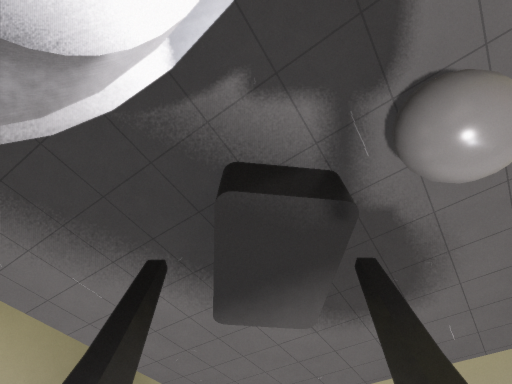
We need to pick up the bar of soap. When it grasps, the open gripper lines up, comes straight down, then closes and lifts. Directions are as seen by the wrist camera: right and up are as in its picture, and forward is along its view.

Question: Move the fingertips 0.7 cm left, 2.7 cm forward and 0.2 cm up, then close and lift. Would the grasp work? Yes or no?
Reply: No

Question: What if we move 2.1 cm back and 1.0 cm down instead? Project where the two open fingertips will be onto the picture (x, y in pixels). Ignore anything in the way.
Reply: (141, 316) and (383, 314)

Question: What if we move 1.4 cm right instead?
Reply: (202, 263) and (392, 261)

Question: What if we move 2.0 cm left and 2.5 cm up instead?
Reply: (115, 199) and (304, 196)

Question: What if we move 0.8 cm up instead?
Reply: (166, 242) and (355, 239)

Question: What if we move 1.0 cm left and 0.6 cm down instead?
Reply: (140, 279) and (329, 277)

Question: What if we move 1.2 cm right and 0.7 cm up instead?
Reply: (199, 244) and (388, 242)
